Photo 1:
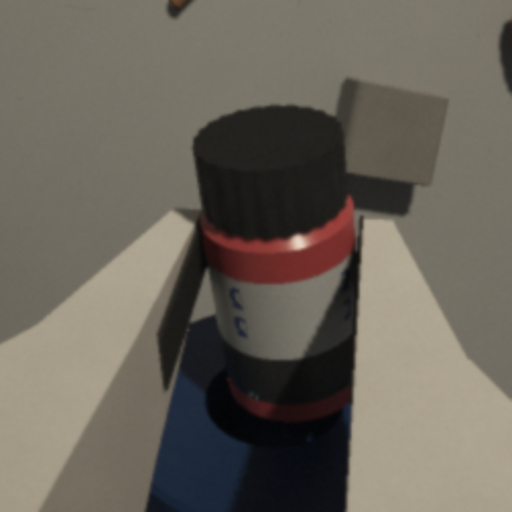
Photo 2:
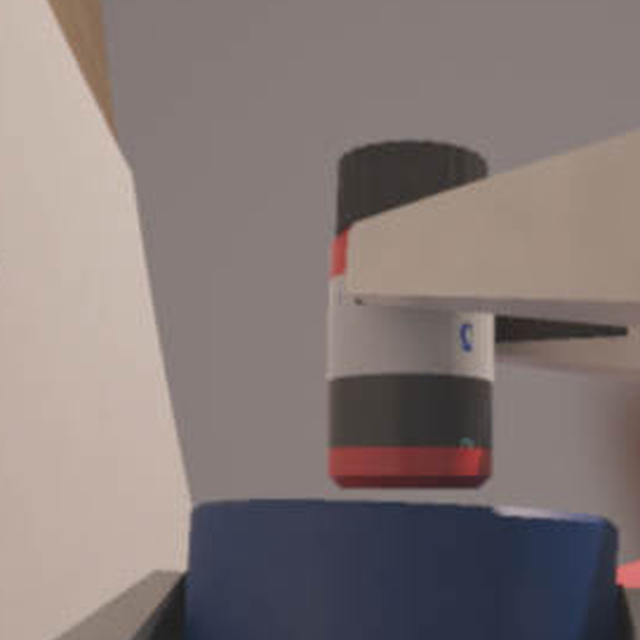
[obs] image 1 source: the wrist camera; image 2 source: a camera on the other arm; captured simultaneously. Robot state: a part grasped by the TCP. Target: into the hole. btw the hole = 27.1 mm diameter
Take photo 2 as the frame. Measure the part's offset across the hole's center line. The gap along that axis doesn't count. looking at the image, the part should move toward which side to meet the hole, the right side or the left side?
the left side
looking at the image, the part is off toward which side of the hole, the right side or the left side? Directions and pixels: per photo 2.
the right side
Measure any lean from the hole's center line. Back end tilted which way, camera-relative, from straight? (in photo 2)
Toward the camera.
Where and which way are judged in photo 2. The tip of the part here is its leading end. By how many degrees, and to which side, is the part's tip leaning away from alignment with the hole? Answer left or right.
2 degrees, right
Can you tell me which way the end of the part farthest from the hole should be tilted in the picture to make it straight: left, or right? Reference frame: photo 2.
Right
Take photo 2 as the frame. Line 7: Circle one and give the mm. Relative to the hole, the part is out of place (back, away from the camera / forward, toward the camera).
Back, away from the camera, 4.3 mm
